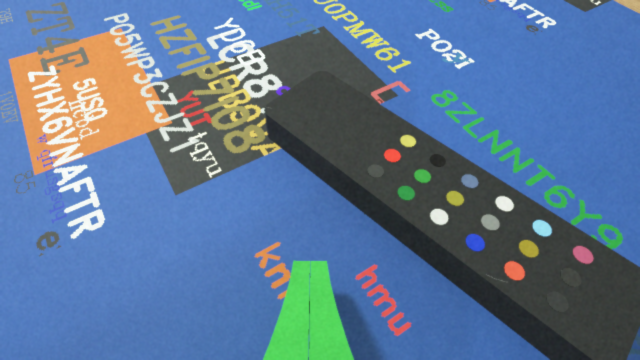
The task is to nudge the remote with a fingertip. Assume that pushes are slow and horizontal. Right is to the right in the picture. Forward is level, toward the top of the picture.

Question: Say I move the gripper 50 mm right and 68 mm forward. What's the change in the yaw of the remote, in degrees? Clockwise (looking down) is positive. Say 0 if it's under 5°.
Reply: 31

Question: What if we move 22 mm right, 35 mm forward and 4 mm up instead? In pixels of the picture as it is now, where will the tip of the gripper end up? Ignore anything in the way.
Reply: (363, 194)

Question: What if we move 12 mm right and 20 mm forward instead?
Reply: (338, 231)
